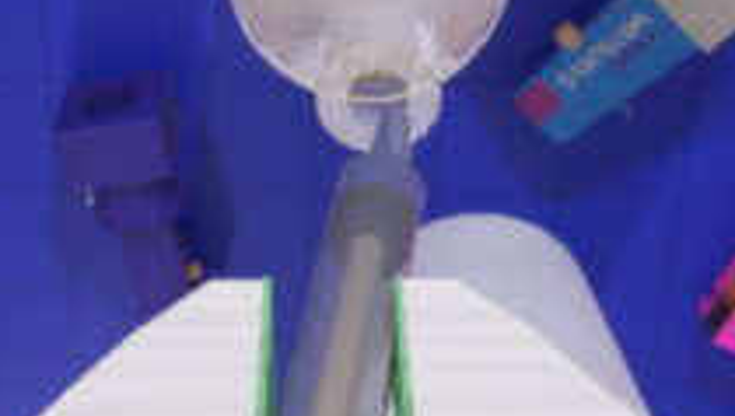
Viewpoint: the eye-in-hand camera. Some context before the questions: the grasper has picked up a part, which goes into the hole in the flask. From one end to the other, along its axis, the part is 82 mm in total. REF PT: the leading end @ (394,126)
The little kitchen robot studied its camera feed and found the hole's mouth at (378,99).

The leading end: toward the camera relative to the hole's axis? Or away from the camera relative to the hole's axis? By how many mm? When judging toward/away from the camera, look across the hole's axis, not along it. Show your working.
Leading end at (394,126), hole at (378,99)
Gap along the axis ≈ 4.6 mm
Pushed straight in, it lands at (393,106)
Its miss has a component of 8.7 px away from the camera
Scale that way ≈ 7.53 px/mm
Offset = 8.7 / 7.53 = 1.2 mm
Answer: Away, 1.2 mm
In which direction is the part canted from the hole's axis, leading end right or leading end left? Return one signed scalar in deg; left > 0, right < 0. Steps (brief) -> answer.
Leading end at (394,126)
30 mm back along its center line: (359,287)
If it were straight, that would be at (408,279)
The difference has a component of 49.7 px left
At about 10.41 px/mm, that's 49.7 / 10.41 = 4.8 mm
Its back end leans asin(4.8 / 30) = 9° that way, so its leading end points right
Answer: -9
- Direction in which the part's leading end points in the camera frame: [0.14, -0.55, 0.82]
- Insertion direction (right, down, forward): [-0.01, -0.52, 0.85]
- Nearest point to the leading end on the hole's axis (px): (379,118)
